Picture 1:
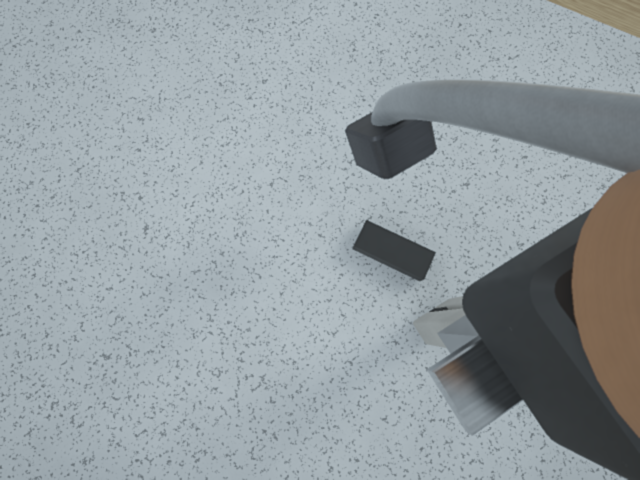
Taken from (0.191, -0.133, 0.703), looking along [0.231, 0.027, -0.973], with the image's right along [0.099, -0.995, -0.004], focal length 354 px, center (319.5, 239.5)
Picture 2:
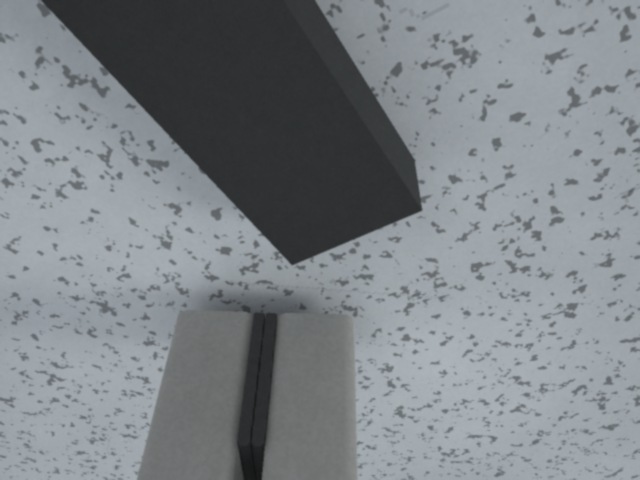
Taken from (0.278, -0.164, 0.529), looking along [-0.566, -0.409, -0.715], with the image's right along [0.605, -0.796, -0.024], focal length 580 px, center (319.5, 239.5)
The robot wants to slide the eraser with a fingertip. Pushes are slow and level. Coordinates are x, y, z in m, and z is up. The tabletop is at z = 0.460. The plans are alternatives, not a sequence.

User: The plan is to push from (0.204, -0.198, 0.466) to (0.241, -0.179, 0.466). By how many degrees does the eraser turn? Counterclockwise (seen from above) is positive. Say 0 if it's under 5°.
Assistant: 26

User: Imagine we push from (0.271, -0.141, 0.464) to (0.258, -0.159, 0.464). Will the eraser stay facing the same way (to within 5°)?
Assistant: Yes

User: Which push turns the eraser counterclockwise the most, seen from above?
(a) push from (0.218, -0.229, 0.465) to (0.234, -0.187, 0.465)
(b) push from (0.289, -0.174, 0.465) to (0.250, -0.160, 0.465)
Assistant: (b)
